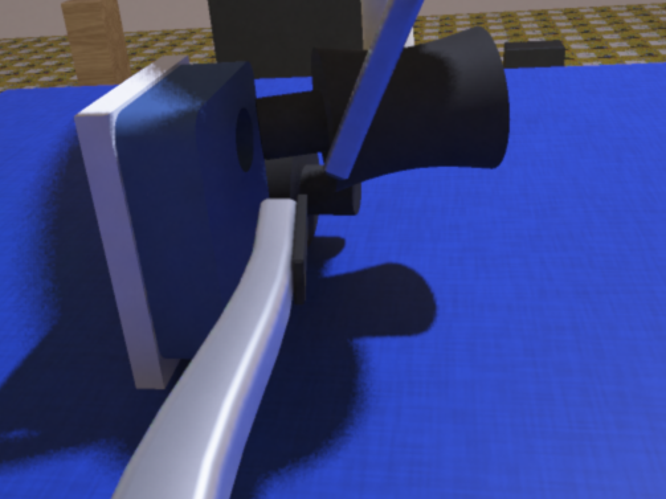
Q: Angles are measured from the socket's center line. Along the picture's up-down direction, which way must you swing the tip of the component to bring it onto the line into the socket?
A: Upward
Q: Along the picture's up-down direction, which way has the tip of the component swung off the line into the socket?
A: Downward
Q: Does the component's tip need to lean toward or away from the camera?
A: It needs to lean away from the camera.
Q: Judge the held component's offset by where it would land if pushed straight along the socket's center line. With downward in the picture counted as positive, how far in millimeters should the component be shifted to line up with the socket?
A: +4 mm
